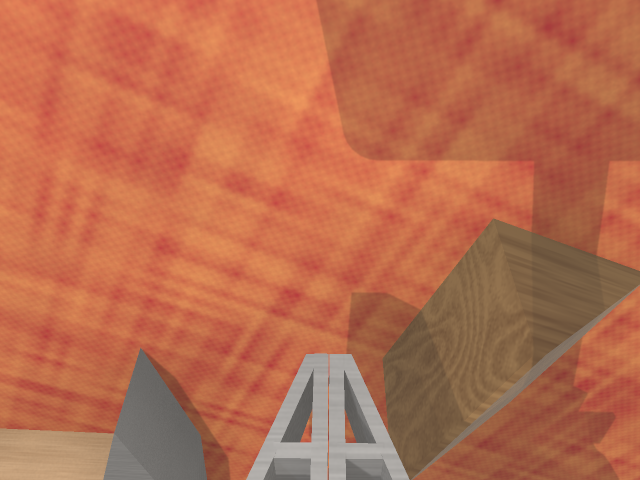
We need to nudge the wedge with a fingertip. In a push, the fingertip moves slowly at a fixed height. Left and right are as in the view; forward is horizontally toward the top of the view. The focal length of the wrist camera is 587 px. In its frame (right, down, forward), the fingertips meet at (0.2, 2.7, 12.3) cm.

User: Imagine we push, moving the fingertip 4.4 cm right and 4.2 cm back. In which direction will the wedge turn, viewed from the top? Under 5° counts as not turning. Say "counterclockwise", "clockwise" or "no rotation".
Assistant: counterclockwise

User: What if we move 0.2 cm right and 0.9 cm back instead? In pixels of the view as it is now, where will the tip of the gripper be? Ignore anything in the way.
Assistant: (337, 395)
